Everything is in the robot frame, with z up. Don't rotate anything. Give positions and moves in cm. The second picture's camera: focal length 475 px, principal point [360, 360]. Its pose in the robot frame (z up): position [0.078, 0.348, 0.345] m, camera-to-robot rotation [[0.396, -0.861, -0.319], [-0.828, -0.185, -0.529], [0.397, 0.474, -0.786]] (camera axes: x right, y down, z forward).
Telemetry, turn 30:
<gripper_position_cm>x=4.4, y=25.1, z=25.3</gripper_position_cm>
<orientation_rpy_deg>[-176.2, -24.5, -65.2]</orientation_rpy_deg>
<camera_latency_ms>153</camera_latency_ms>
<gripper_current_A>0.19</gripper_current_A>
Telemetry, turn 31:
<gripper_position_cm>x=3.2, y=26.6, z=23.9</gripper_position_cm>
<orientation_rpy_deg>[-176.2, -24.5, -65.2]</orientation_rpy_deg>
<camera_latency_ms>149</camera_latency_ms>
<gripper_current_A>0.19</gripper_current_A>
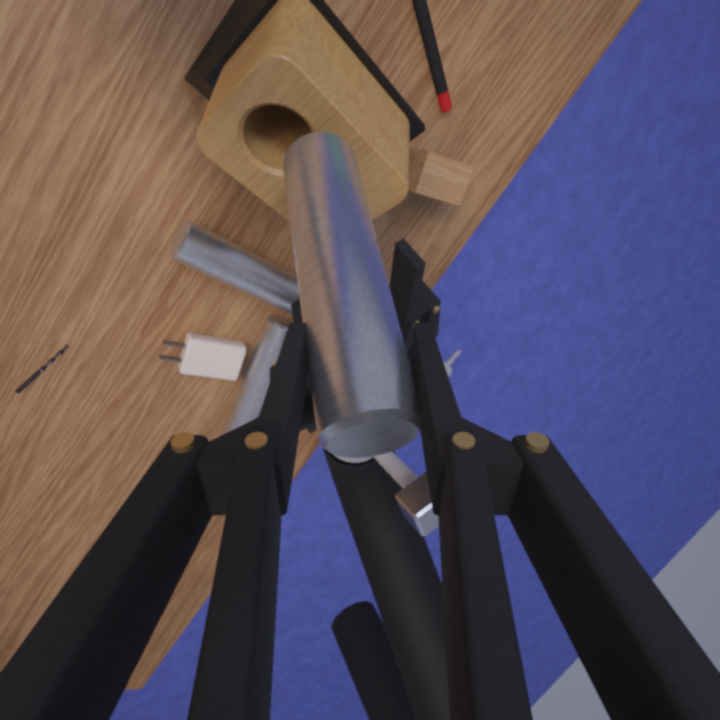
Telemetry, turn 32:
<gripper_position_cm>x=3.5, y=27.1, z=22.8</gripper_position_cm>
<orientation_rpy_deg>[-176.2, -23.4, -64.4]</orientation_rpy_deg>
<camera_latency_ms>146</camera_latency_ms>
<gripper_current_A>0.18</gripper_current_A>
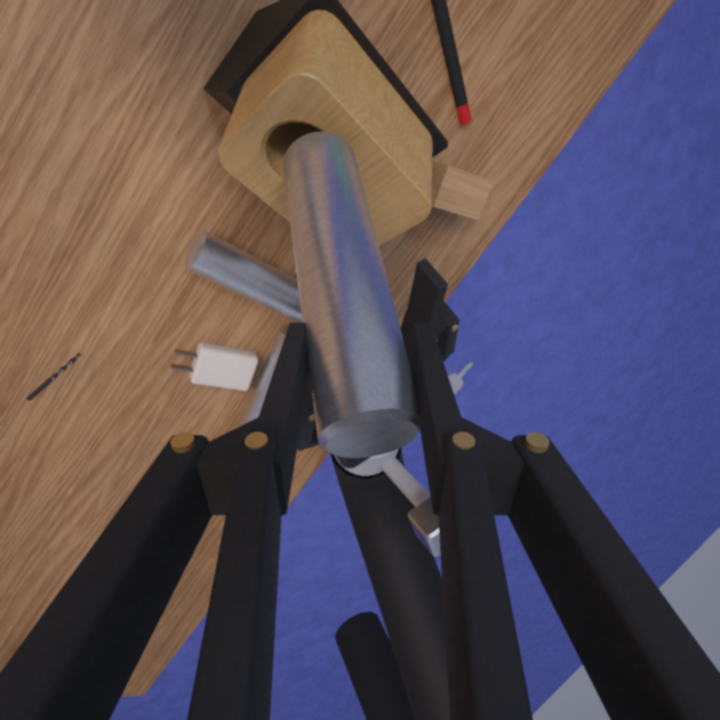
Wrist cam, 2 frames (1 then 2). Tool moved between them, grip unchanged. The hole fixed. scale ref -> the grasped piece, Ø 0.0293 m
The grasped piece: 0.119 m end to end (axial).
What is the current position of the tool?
x=3.5, y=27.1, z=22.8

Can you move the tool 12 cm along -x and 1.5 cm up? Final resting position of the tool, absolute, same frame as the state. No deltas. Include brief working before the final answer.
Now at x=3.5, y=27.1, z=22.8
Move by x=-12.0, y=0.0, z=1.5
x: 3.5 - 12.0 = -8.5
y: 27.1 + 0.0 = 27.1
z: 22.8 + 1.5 = 24.3
=> x=-8.5, y=27.1, z=24.3

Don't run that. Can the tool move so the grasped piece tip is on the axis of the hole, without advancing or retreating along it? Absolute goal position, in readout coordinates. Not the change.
x=2.8, y=27.6, z=22.1
